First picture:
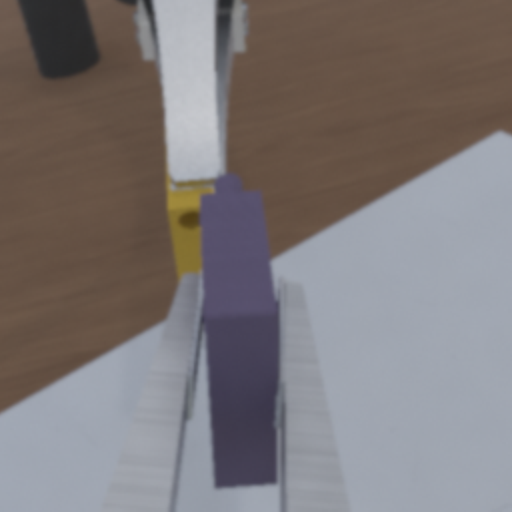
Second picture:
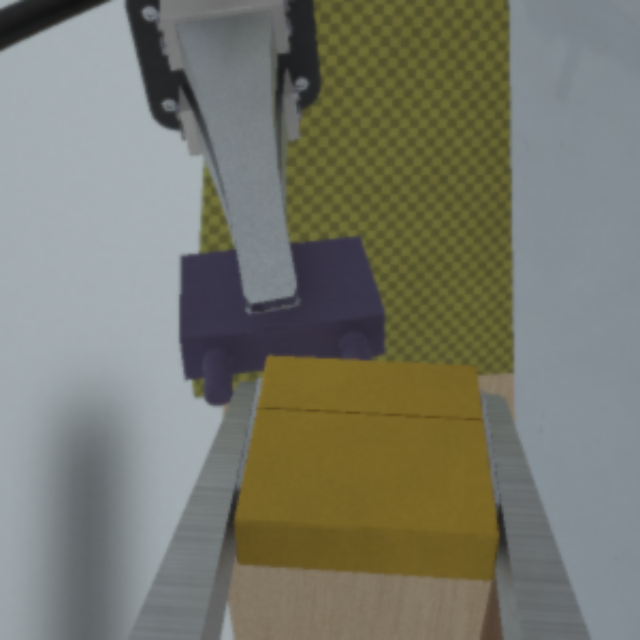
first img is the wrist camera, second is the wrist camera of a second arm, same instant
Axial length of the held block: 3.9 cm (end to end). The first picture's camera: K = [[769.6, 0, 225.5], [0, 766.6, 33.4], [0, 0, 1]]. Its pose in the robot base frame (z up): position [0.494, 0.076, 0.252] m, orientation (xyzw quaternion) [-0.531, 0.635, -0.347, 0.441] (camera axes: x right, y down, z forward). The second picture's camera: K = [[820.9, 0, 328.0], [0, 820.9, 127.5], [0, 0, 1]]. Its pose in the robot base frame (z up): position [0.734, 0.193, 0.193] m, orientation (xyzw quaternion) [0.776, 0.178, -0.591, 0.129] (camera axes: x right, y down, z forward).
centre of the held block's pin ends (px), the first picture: (229, 235)
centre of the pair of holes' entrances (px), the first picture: (196, 258)
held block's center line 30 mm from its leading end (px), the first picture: (240, 360)
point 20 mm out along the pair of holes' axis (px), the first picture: (201, 346)
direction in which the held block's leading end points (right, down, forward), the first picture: [-0.05, -0.45, 0.89]
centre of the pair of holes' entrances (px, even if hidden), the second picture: (370, 381)
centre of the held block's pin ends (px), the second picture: (291, 388)
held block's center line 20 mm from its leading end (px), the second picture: (280, 318)
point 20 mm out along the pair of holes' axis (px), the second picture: (372, 308)
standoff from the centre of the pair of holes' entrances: 5.2 mm
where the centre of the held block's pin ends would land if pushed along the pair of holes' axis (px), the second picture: (288, 409)
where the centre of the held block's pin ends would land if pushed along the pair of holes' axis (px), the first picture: (227, 214)

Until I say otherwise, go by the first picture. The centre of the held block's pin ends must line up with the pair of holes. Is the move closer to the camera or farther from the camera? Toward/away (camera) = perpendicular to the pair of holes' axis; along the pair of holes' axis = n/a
farther

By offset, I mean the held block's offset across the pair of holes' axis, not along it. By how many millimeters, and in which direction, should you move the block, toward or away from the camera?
14.5 mm away from the camera

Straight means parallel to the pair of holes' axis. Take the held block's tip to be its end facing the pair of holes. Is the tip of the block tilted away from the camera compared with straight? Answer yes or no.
yes

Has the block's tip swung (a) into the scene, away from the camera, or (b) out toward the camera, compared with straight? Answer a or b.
a

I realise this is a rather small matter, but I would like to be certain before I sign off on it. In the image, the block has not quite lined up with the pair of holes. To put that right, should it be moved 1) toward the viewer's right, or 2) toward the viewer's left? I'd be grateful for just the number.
2

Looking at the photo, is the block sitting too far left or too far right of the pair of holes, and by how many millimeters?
Too far right, 7.2 mm

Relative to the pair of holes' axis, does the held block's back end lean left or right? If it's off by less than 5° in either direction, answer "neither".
neither

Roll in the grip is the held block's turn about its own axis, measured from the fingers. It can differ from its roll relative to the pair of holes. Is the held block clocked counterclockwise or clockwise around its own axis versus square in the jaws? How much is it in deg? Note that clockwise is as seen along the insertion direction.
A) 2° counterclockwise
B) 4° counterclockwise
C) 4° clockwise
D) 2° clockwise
B

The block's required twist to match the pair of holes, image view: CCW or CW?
CCW

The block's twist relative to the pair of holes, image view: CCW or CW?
CW

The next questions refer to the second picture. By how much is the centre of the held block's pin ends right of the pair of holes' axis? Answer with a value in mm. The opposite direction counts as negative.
-13.8

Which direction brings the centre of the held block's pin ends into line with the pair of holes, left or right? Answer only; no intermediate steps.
right
